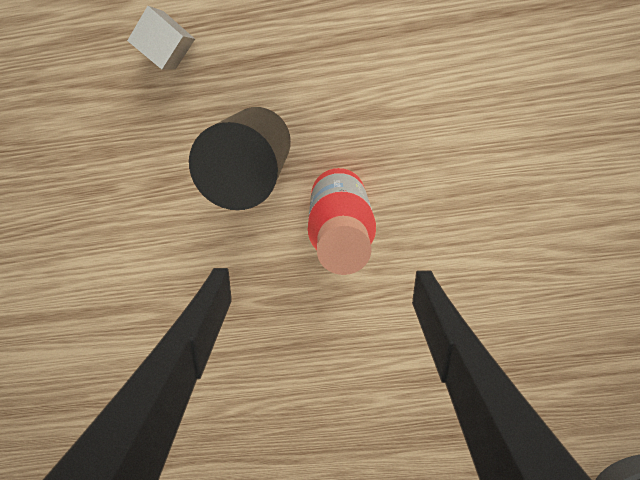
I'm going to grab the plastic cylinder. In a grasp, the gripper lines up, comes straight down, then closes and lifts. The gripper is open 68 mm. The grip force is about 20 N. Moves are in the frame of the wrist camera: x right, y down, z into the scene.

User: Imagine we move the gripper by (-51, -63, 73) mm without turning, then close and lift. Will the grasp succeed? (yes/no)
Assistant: yes

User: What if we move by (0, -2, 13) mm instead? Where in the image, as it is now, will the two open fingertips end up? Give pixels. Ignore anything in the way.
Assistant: (238, 274) and (405, 277)

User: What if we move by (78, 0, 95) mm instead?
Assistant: (392, 266) and (501, 268)

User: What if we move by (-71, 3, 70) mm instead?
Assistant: (132, 274) and (254, 276)

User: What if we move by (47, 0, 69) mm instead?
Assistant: (344, 270) and (468, 271)

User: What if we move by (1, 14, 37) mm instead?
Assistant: (250, 305) and (395, 306)

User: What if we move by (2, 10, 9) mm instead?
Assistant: (241, 307) and (413, 310)

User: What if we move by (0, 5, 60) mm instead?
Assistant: (257, 281) and (385, 282)

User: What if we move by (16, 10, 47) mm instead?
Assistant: (285, 293) and (423, 295)
